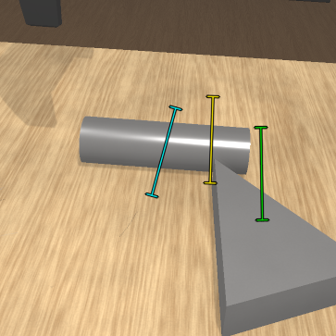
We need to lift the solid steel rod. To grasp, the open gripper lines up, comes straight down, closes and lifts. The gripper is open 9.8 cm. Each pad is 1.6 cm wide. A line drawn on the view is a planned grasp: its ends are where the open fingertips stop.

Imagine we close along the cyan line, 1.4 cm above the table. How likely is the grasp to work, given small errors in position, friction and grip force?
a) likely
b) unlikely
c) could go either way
a
